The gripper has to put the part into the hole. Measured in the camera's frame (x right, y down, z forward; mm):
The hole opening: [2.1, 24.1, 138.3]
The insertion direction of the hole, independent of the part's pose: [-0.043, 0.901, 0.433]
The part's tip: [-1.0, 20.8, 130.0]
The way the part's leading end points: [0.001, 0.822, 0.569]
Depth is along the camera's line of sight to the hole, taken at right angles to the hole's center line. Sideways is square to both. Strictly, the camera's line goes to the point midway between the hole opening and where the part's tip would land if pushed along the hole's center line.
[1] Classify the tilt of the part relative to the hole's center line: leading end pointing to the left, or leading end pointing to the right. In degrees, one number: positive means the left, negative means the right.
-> -2.1
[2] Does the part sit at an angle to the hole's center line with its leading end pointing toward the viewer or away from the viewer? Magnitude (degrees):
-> 9.1 degrees away
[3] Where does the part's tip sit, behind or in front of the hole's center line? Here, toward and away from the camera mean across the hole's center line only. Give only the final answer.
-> In front
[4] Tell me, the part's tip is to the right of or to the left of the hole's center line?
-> Left
